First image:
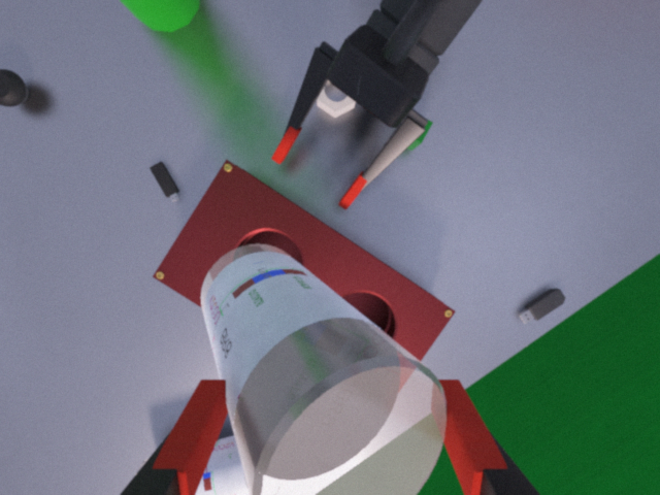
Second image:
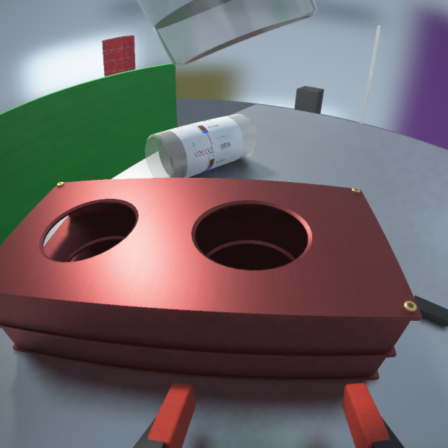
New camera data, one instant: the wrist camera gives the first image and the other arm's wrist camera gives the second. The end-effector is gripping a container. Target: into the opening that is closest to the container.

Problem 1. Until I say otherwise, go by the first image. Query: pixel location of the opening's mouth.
(267, 265)
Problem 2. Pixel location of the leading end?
(254, 292)
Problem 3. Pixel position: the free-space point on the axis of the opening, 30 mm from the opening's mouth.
(261, 271)
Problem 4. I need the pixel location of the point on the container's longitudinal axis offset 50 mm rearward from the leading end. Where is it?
(277, 328)
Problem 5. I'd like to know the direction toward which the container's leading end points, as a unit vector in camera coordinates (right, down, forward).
[-0.42, -0.24, 0.88]
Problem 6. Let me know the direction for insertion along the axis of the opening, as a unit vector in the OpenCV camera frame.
[-0.02, -0.09, 1.00]
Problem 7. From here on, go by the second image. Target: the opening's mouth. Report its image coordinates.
(252, 229)
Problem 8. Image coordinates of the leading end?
(245, 36)
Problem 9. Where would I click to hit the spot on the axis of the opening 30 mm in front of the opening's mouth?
(254, 181)
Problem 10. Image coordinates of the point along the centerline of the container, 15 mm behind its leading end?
(231, 6)
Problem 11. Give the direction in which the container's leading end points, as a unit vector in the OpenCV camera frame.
[0.36, 0.61, 0.71]
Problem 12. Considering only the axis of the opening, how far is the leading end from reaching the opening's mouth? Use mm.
102 mm
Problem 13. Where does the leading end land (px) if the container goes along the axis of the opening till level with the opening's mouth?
(237, 231)
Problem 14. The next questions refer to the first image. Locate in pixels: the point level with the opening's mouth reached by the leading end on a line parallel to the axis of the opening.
(276, 268)
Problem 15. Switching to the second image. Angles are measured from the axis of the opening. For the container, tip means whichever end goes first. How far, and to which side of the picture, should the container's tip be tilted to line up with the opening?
25° to the left
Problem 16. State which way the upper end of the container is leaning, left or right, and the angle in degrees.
Left, 25 degrees
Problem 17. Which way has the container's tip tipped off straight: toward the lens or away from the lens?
Away from the lens, by 5°.
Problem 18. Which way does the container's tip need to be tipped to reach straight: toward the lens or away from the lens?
Toward the lens, by 5°.
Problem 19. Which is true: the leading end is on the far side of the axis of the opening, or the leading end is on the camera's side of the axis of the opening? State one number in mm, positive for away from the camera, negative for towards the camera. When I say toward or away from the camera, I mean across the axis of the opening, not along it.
-2
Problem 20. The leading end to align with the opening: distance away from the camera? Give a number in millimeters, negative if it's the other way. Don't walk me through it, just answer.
2
